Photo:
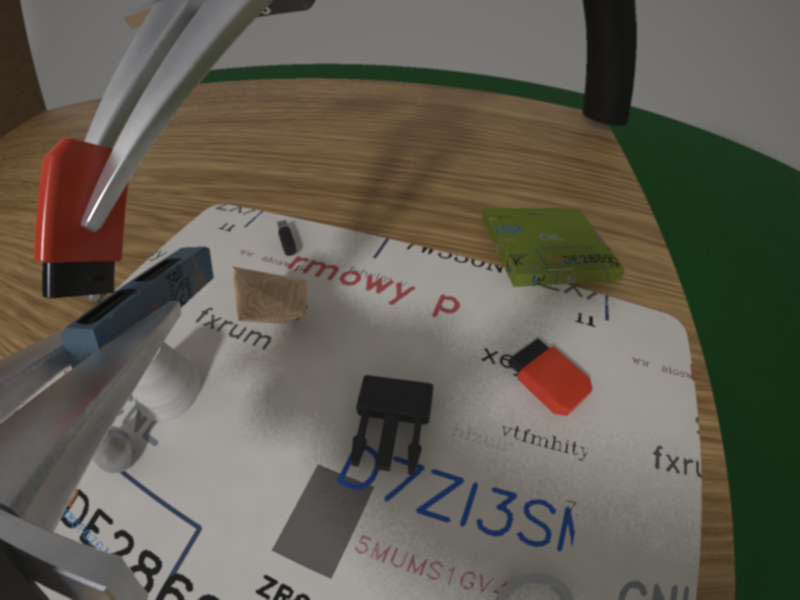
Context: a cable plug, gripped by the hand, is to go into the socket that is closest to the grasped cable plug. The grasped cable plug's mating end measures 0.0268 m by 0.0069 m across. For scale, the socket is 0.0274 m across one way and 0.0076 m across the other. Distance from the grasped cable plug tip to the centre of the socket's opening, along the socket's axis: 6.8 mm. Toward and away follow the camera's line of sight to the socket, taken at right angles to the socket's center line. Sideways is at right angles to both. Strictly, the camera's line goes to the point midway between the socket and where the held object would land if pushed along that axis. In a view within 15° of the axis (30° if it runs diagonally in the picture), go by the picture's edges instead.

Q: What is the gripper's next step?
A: Tilt the cable plug's tail end 15° to the left and 9° nearer to the camera, pivoting on its tip. Roll it 16° anticlockwise, as seen from its tail end. Shift the cable plug 8.7 mm to the right and 1.9 mm further from the camera. Then guide it straight in.
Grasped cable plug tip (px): [79, 294]
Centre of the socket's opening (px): [108, 305]
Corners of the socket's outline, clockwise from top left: [75, 323], [121, 289], [137, 289], [92, 323]
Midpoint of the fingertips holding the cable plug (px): [77, 227]
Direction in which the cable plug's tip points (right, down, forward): [-0.08, 0.99, 0.10]
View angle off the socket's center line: 72°
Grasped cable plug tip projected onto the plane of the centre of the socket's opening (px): [84, 314]
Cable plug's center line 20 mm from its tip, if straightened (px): [65, 232]
